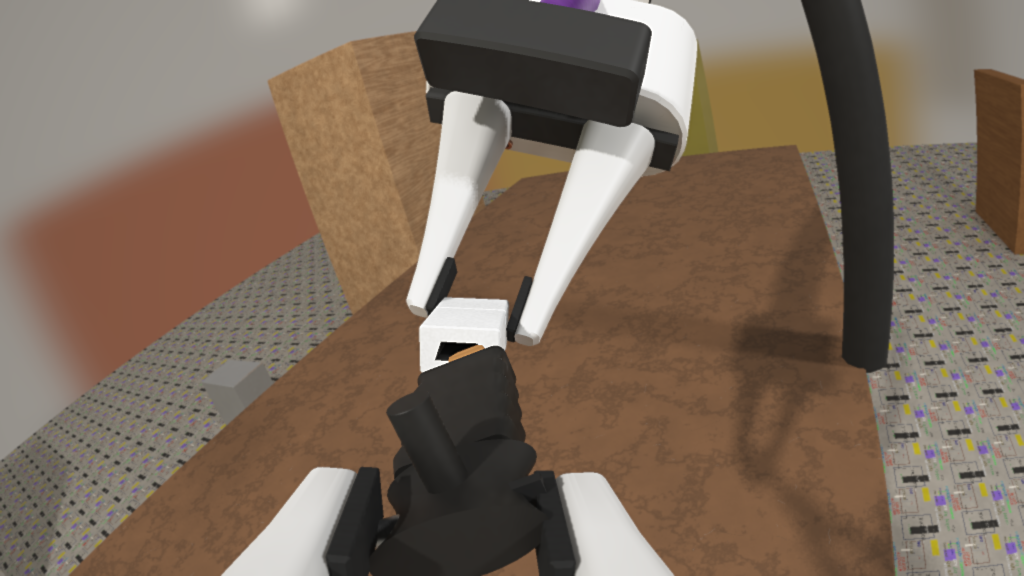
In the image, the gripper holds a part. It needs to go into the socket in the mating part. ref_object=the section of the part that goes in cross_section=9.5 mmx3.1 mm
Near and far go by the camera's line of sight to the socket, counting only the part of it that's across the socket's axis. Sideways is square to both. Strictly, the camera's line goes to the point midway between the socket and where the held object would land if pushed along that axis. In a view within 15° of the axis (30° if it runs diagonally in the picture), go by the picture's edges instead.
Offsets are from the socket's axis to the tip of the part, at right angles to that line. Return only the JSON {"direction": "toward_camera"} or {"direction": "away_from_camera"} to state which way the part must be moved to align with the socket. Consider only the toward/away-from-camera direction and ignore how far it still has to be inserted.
{"direction": "away_from_camera"}
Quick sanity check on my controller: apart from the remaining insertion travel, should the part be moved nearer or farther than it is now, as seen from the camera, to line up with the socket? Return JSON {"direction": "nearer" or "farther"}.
{"direction": "farther"}
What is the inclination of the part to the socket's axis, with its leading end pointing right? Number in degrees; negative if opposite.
-6
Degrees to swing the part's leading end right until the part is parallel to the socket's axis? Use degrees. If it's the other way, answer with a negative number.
6
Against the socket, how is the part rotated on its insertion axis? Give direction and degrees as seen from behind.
Anticlockwise 23°
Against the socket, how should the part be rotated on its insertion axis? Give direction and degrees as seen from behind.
Clockwise 23°
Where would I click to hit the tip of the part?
[468, 352]
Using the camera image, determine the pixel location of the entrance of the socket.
[459, 352]
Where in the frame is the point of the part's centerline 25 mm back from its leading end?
[465, 397]
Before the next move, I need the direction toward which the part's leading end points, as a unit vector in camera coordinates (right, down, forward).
[-0.05, -0.20, 0.98]
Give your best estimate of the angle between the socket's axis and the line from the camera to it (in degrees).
20
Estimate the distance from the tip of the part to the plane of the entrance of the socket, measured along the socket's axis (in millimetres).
8.6
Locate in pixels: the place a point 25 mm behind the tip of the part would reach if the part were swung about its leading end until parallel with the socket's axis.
[449, 397]
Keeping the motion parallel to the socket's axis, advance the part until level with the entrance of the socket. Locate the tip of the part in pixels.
[473, 340]
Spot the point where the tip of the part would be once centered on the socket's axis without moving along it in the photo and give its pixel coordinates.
[453, 364]
